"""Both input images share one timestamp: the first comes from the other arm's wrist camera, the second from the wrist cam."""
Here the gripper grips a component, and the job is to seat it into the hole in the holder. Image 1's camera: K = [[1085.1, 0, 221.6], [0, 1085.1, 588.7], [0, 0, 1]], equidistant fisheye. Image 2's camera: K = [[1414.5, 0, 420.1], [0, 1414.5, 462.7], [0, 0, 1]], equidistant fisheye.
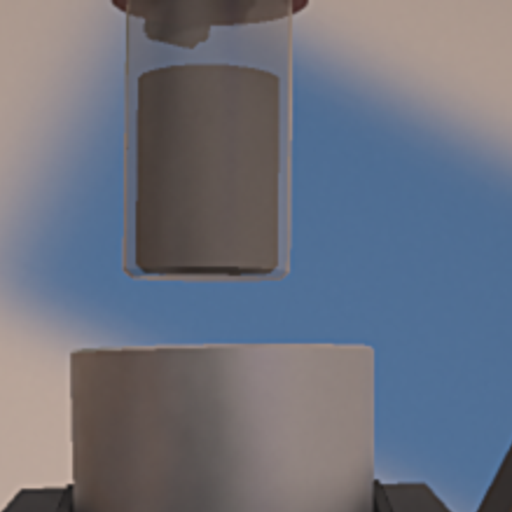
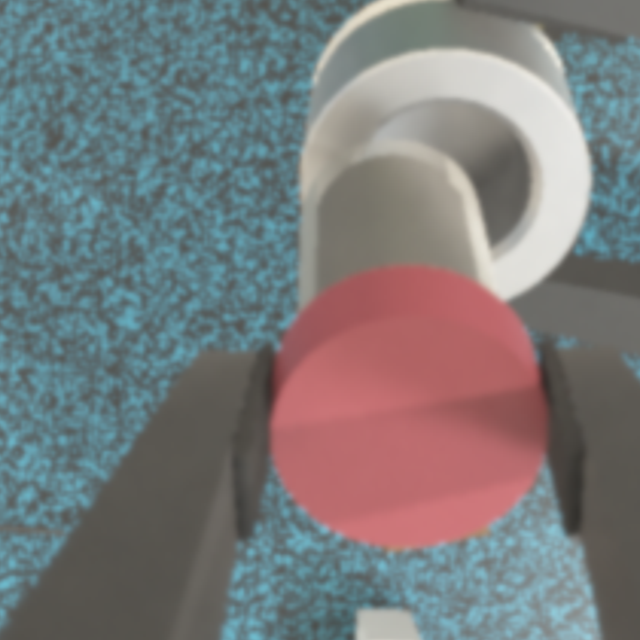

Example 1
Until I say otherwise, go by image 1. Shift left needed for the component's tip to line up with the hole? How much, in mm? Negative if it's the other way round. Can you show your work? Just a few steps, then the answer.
Tip at (206, 278), hole at (221, 347)
Gap along the axis ≈ 9.4 mm
Pushed straight in, it lands at (207, 348)
Its miss has a component of 14.1 px left
Scale that way ≈ 7.72 px/mm
Offset = 14.1 / 7.72 = 1.8 mm
=> -1.8
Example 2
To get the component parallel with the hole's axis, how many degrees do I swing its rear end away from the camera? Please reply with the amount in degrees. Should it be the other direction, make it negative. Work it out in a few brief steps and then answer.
Tip at (206, 278)
30 mm back along its center line: (208, 60)
If it were straight, that would be at (203, 62)
The difference has a component of 2.2 px toward the camera
At about 2.0 px/mm, that's 2.2 / 2.0 = 1.1 mm
Its rear end leans asin(1.1 / 30) = 2° that way, so its tip points away from the camera
=> 2
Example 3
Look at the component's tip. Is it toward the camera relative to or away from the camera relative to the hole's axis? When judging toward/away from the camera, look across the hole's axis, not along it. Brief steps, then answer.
Image 1: tip at (206, 278), hole at (221, 347)
Image 2: tip at (390, 218), hole at (445, 188)
Let g be the gap along the axis, d the offset away from image 1's camera, and s the offset to the right in image 1
s ≈ -1.8 mm
In image 1 it looks 9.2 mm out along the axis: 1.0 g - 0.02 d = 9.2
In image 2 it looks -7.2 mm across the axis (right is positive): -0.93 d + 0.36 s = -7.2
Solving: g = 9.3 mm, d = 7.0 mm
=> Away
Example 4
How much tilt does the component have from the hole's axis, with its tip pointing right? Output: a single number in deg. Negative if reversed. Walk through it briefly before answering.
Tip at (206, 278)
30 mm back along its center line: (208, 60)
If it were straight, that would be at (203, 62)
The difference has a component of 5.3 px right
At about 7.5 px/mm, that's 5.3 / 7.5 = 0.7 mm
Its rear end leans asin(0.7 / 30) = 1° that way, so its tip points left
=> -1
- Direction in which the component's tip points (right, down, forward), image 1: [-0.01, 0.97, 0.24]
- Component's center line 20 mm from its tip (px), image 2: (397, 294)
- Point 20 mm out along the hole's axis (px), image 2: (450, 259)
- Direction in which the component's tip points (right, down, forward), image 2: [-0.06, -0.58, 0.82]
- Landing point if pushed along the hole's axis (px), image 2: (390, 186)
